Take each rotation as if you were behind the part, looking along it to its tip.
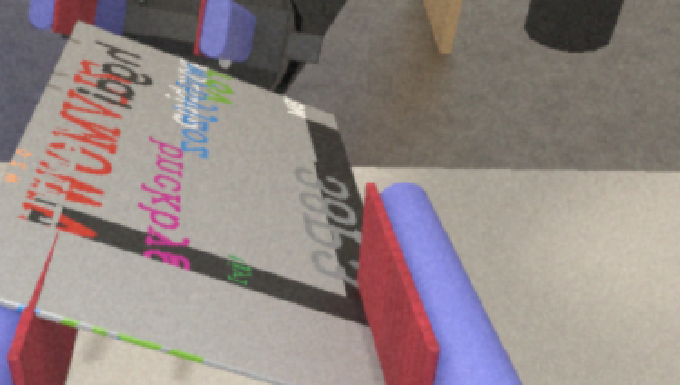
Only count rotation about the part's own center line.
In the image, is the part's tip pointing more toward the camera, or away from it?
Away
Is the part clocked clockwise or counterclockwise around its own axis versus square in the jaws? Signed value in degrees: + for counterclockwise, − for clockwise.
-22
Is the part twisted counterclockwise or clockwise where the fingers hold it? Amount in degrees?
22° clockwise
